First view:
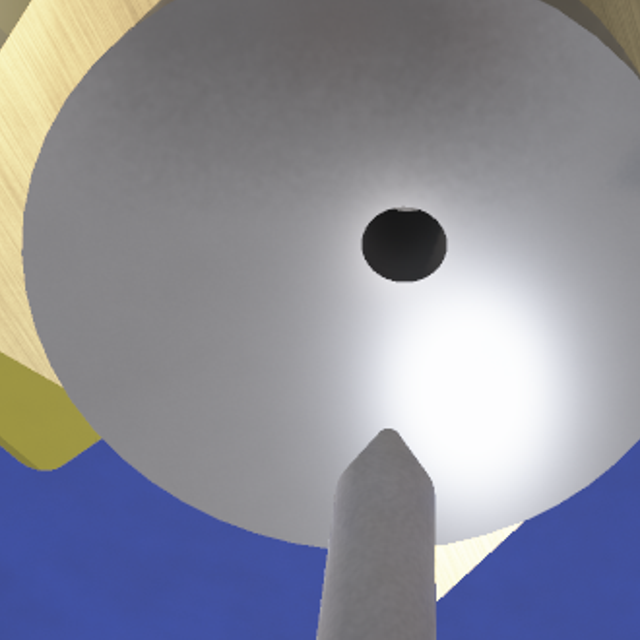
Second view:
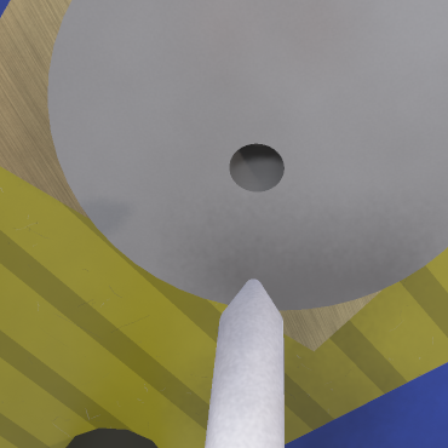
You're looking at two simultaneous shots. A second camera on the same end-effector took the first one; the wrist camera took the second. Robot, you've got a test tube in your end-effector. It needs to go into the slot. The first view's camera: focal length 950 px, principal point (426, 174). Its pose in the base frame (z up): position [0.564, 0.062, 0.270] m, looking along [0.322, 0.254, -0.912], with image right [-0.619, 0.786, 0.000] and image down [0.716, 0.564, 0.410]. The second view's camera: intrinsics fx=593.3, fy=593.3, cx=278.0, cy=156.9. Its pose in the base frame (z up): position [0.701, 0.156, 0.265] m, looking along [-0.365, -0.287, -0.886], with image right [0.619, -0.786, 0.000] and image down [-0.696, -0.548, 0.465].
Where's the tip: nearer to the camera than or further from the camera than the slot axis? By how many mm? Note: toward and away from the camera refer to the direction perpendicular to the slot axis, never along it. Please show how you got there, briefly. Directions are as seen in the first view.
The first view: tip at (388, 437), slot at (404, 245)
The second view: tip at (253, 284), slot at (256, 168)
Let g be the gap along the axis, d the offset away from the first view's camera, and s the offset to the right in the first view
s ≈ -1.0 mm
In the first view it looks 25.9 mm out along the axis: 0.48 g + 0.88 d + 0.01 s = 25.9
In the second view it looks 24.2 mm out along the axis: 0.48 g - 0.88 d + 0.02 s = 24.2
Solving: g = 52.2 mm, d = 1.0 mm
So: 1.0 mm further
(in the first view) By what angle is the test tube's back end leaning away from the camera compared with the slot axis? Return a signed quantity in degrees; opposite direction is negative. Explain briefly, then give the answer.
If it were straight, the test tube would be seen about 40° from end-on
It's seen about 38° from end-on
Its back end leans 40 - 38 = 2° nearer to the camera, so its tip points further from the camera
So: -2
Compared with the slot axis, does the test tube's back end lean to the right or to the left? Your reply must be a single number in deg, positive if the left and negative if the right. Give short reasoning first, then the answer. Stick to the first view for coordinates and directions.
Tip at (388, 437)
30 mm back along its center line: (377, 618)
If it were straight, that would be at (378, 625)
The difference has a component of 0.7 px to the left
At about 9.47 px/mm, that's 0.7 / 9.47 = 0.1 mm
Its back end leans asin(0.1 / 30) = 0° that way
So: 0
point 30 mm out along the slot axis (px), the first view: (400, 337)
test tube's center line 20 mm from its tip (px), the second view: (249, 360)
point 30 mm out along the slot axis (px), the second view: (252, 227)
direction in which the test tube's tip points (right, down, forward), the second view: [0.00, -0.50, 0.87]
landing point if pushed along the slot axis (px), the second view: (260, 165)
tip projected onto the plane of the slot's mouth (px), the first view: (398, 250)
